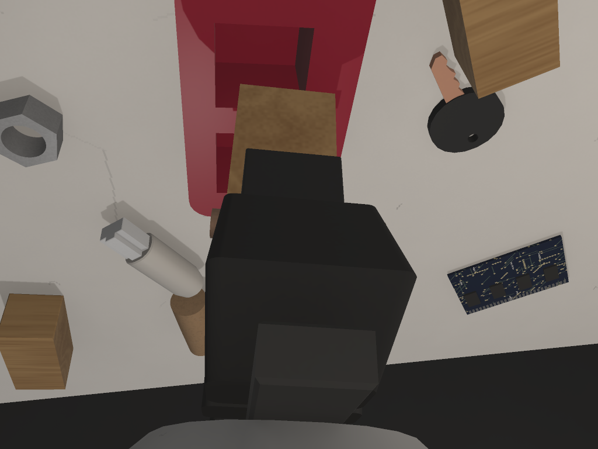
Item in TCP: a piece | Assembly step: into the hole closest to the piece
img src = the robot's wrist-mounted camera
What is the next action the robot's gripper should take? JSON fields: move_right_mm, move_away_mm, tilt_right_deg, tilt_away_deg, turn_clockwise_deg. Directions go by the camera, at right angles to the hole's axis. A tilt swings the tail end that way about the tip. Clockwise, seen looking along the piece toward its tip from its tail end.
{"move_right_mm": -4.0, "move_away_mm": -9.2, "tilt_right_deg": 8, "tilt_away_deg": -8, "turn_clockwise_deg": 0}
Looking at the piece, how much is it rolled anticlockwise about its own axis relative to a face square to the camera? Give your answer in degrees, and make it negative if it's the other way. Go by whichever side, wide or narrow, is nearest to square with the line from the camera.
-3
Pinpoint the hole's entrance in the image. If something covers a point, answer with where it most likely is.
[262, 69]
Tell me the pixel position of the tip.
[283, 121]
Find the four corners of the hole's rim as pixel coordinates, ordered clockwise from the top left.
[214, 22], [314, 28], [302, 109], [215, 107]
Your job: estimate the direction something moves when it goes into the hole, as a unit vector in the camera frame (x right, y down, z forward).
[-0.10, -0.75, 0.65]
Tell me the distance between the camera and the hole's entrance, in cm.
14.1 cm
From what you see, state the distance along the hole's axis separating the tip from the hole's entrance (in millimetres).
11
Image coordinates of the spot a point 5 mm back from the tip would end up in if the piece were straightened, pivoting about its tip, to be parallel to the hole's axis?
[285, 133]
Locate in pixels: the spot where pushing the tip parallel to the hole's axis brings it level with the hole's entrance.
[280, 97]
